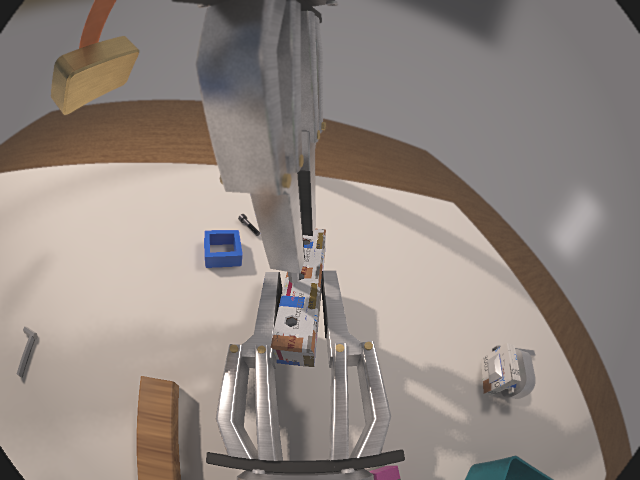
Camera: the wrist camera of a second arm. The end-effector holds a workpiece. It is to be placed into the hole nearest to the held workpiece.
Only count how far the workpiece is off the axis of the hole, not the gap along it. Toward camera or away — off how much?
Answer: 6.2 mm toward the camera.
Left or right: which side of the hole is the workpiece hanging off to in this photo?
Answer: left
